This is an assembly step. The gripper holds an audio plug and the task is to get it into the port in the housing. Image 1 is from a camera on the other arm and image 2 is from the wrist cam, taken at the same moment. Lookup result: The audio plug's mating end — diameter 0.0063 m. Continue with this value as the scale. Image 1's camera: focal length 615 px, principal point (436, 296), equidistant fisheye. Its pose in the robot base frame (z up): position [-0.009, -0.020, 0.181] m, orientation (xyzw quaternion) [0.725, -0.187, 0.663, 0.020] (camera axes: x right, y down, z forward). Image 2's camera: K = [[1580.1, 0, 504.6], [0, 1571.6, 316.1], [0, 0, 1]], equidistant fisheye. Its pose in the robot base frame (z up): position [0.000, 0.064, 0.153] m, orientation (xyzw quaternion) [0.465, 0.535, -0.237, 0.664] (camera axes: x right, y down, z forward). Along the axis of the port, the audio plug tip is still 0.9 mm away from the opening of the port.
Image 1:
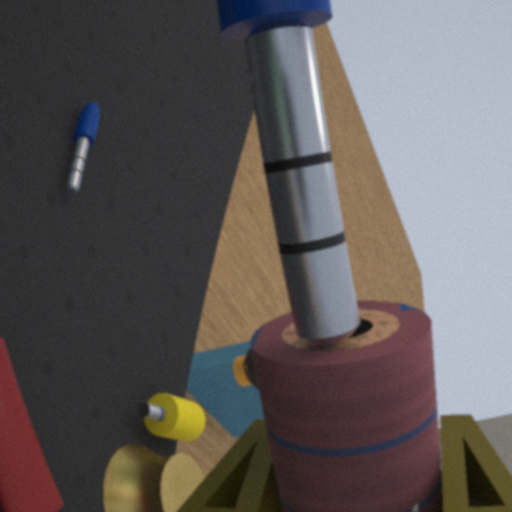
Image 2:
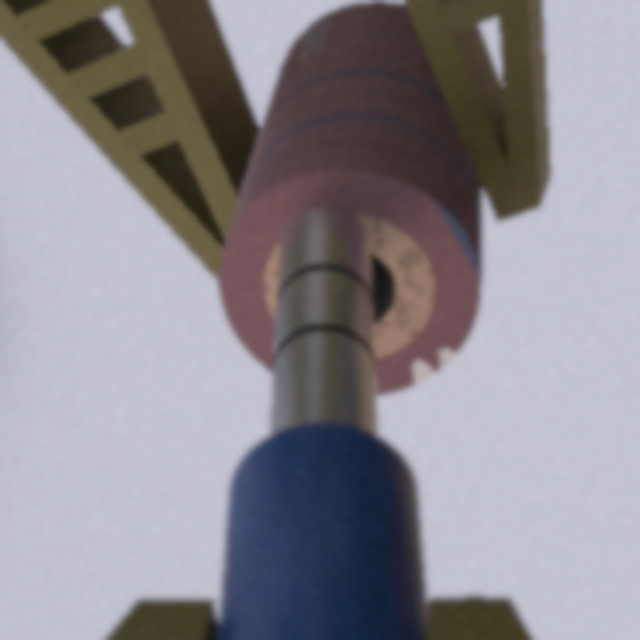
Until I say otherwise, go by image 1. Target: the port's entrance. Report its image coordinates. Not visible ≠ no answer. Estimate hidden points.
(340, 328)
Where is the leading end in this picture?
(329, 336)
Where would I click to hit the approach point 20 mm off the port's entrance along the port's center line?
(321, 135)
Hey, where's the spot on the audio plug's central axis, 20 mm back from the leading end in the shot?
(292, 130)
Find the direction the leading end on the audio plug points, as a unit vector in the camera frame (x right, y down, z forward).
[0.14, 0.95, 0.26]
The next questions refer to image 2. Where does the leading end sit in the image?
(325, 241)
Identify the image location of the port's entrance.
(349, 288)
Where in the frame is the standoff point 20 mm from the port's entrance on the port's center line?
(324, 450)
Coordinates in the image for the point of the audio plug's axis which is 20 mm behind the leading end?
(324, 398)
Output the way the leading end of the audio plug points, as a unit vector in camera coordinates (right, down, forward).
[-0.09, -0.51, 0.85]
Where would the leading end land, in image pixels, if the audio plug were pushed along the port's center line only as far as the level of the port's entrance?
(326, 235)
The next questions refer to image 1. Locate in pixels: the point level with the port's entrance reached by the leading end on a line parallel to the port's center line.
(330, 344)
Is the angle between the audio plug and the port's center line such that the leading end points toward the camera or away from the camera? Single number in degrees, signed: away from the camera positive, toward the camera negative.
-3
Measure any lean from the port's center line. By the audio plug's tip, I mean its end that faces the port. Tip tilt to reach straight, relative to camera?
3° away from the camera.
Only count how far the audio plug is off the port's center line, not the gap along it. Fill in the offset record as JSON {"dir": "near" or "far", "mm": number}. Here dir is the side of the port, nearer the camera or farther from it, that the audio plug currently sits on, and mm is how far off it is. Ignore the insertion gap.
{"dir": "near", "mm": 4}
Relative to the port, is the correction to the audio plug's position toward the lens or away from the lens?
Away from the lens
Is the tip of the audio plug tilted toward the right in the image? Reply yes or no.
yes
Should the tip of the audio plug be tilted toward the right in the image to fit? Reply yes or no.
no
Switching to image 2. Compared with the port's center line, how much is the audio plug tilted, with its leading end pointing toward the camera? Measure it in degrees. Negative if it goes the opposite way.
-1
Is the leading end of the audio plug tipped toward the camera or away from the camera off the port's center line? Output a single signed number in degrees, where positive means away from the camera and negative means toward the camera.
1
